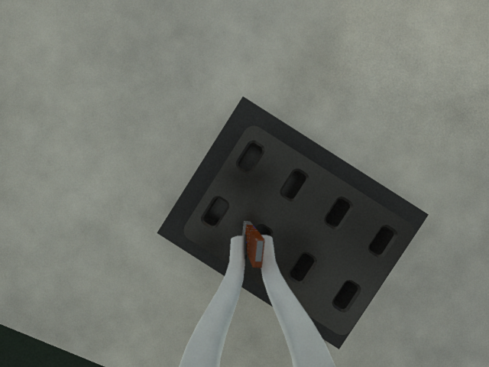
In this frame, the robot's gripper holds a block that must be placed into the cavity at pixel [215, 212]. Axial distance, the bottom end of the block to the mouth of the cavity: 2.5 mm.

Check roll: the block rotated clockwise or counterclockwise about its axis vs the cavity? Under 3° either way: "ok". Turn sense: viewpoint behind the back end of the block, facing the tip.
counterclockwise

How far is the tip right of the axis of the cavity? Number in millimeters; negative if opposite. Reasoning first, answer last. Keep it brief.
Tip at x=245, y=231, cavity at x=215, y=212
Gap along the axis ≈ 2.5 mm
Pushed straight in, it lands at x=245, y=230
Its miss has a component of 30.7 px right
Scale that way ≈ 1.44 px/mm
Offset = 30.7 / 1.44 = 21.3 mm
Answer: 21.3

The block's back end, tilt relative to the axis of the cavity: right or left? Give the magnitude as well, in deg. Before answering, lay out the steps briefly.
Tip at x=245, y=231
50 mm back along its center line: x=258, y=252
If it were straight, that would be at x=244, y=252
The difference has a component of 13.7 px right
At about 2.06 px/mm, that's 13.7 / 2.06 = 6.7 mm
Its back end leans asin(6.7 / 50) = 8° that way, so its tip points left
Answer: right, 8°

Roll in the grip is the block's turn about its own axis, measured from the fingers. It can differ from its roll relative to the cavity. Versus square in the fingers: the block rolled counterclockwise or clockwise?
clockwise

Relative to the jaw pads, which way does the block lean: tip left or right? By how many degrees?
left, 8°

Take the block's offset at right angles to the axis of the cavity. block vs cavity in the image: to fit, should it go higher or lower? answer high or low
high

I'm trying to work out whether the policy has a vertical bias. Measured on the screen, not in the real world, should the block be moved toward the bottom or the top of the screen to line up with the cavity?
Top

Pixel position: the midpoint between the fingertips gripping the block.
x=251, y=238

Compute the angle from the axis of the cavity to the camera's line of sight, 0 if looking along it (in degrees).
11°

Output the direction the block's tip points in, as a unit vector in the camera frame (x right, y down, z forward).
[-0.12, -0.02, 0.99]

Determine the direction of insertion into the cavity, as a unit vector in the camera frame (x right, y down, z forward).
[0.02, -0.02, 1.00]
